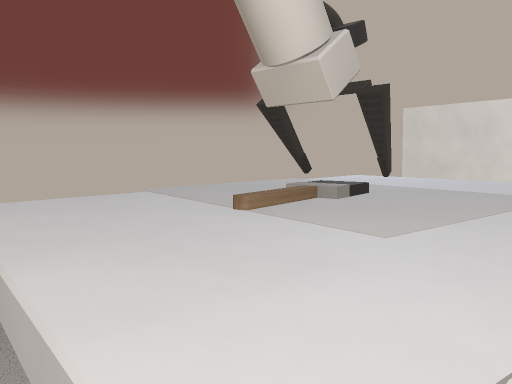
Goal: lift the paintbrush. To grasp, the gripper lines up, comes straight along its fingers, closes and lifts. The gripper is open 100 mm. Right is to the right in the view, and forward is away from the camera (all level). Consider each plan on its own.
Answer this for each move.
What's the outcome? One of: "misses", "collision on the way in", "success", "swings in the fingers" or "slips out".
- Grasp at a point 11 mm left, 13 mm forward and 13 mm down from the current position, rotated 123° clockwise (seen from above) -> slips out
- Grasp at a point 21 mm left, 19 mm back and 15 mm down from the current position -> success
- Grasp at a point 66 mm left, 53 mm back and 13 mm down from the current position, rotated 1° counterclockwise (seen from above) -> success
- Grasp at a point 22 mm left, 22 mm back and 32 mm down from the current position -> collision on the way in
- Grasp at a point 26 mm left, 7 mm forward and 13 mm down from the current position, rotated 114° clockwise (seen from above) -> slips out
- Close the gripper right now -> misses
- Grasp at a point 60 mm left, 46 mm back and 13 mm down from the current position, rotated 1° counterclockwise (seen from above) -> success
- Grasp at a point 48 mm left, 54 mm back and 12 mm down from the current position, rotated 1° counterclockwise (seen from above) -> success
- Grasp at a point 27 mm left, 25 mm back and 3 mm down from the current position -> misses
